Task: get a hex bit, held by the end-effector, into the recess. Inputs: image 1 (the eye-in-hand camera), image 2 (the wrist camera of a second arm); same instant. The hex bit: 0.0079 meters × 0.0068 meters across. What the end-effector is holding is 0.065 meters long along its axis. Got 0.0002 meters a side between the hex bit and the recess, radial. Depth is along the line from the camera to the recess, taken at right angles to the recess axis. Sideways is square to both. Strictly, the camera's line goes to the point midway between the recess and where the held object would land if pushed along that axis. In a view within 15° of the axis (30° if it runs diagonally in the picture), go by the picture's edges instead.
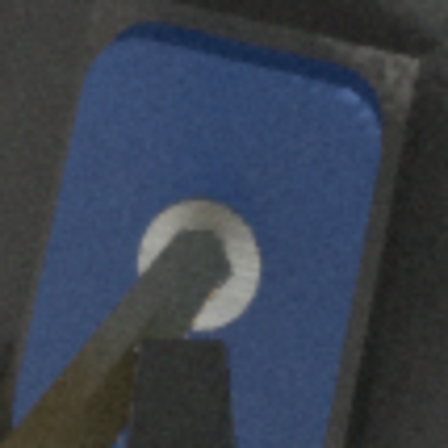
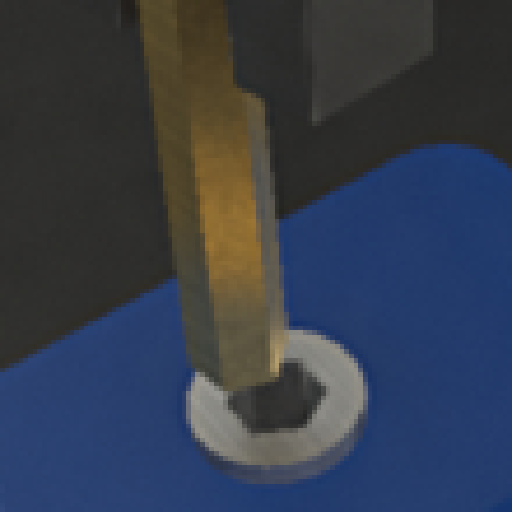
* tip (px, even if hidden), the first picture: x=196, y=261
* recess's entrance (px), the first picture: x=198, y=265
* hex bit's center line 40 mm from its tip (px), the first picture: x=95, y=399
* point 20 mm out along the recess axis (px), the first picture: x=173, y=329
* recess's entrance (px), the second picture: x=276, y=396
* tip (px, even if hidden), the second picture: x=239, y=356
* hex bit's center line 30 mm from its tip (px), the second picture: x=207, y=91
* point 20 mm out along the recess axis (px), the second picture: x=246, y=217
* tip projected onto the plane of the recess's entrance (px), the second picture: x=248, y=411
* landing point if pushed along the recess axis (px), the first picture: x=204, y=242
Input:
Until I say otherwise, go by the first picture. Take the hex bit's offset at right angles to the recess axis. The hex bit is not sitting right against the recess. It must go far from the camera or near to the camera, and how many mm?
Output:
Far from the camera, by 2 mm.
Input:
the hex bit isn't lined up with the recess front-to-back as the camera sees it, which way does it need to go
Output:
back, away from the camera
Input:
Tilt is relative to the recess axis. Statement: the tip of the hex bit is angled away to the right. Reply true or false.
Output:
true
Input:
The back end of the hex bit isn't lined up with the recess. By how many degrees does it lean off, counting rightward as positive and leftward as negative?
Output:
-5.3°
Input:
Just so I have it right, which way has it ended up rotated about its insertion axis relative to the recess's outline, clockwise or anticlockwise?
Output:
Anticlockwise
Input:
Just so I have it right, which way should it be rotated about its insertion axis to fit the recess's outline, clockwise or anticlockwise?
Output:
Clockwise
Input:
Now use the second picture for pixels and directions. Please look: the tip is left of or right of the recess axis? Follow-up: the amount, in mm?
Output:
left, 2 mm
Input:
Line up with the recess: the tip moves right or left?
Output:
right
